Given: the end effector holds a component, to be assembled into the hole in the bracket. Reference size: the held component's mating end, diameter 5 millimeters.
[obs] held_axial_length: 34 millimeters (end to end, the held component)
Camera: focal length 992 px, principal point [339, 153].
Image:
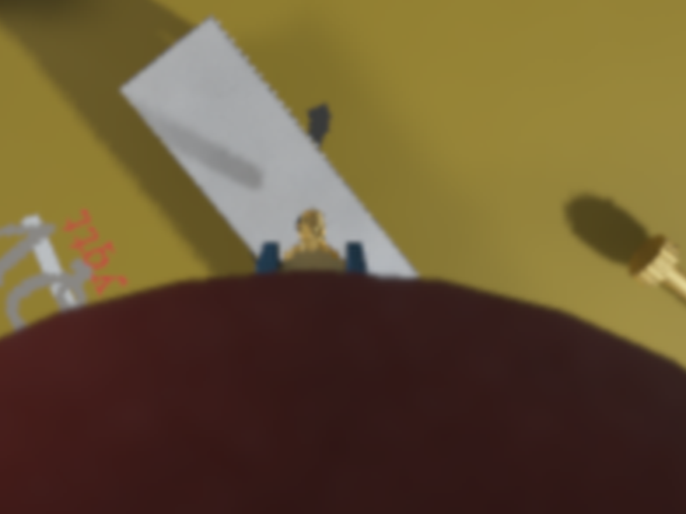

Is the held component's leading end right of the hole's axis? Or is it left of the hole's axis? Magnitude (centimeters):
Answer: right, 0.06 cm
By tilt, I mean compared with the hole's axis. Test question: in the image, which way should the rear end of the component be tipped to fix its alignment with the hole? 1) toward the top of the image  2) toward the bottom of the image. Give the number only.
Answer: 1
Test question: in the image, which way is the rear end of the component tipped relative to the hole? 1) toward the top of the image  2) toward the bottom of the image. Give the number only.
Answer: 2
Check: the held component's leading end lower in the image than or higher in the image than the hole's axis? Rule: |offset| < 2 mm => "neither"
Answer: higher
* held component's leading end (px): [312, 219]
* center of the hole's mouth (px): [308, 225]
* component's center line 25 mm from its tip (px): [312, 262]
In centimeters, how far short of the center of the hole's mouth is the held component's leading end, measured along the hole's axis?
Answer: Unclear when looking along the axis: about 0.00 to 1.60 cm. A look from the side would help.
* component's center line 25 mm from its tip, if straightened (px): [316, 245]
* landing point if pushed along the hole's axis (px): [311, 213]
